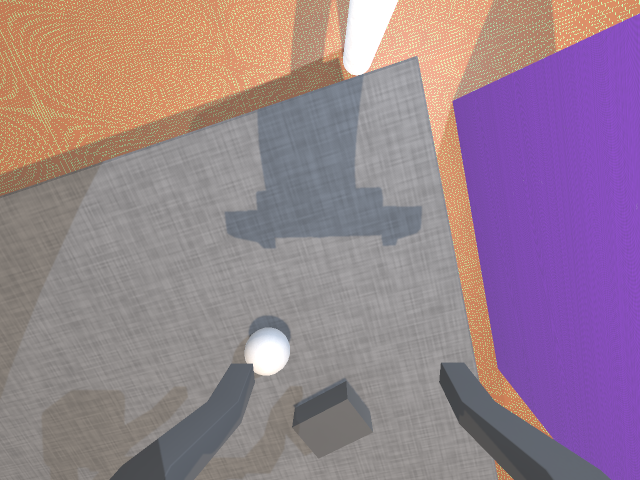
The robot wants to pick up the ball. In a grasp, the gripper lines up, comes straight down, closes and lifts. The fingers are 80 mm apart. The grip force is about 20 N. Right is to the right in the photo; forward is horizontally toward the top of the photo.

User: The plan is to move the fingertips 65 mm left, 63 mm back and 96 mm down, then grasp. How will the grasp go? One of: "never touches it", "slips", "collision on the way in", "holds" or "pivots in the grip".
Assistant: holds

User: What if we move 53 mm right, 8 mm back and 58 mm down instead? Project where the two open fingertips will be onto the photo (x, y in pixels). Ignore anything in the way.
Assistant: (362, 321) and (493, 320)
